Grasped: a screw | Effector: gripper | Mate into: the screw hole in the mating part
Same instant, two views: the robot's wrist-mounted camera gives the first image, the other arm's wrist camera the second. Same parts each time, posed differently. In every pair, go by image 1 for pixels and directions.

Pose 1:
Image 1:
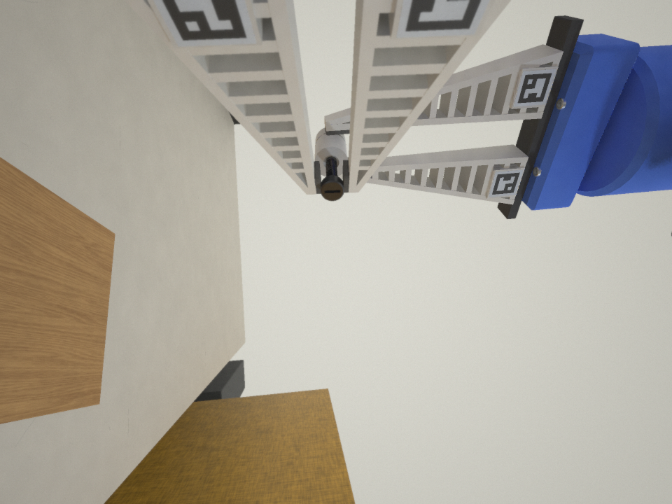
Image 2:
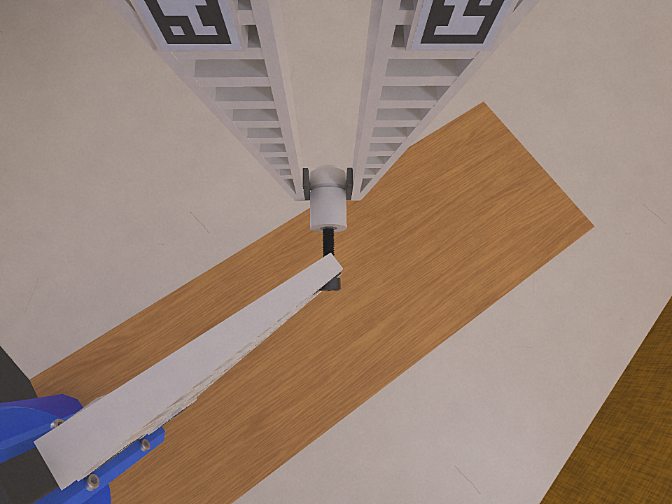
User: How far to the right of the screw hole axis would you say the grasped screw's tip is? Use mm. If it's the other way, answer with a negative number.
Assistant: 0
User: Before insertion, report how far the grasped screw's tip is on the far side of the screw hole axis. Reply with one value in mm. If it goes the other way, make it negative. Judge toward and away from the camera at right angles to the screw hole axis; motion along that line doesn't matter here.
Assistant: 0

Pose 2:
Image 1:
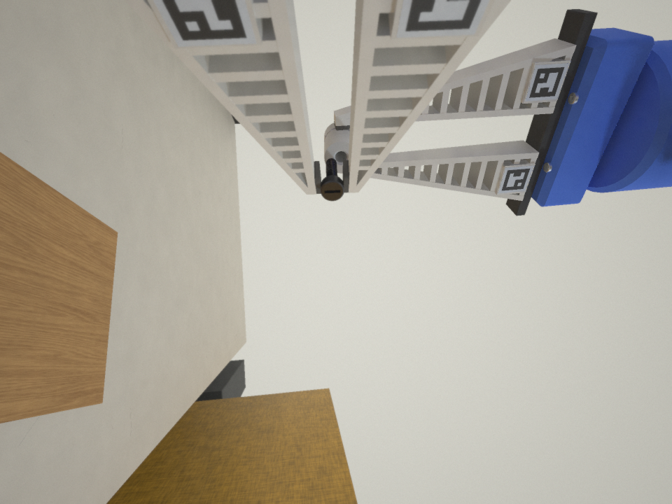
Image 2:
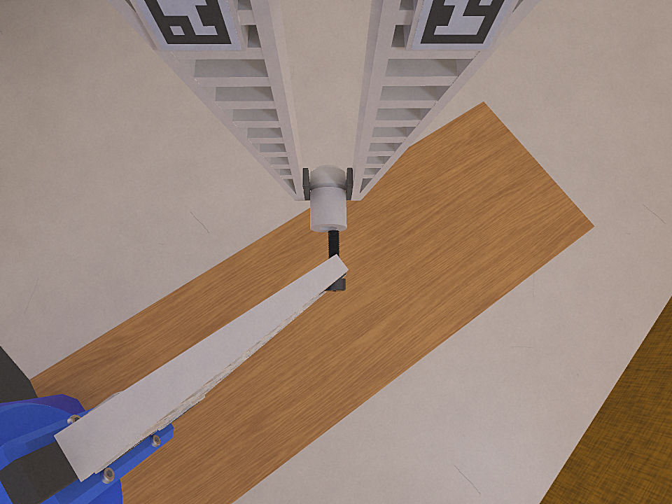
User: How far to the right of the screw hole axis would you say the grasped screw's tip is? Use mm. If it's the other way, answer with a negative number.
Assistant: -5
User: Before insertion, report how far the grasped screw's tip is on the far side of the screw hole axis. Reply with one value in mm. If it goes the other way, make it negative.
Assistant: +2
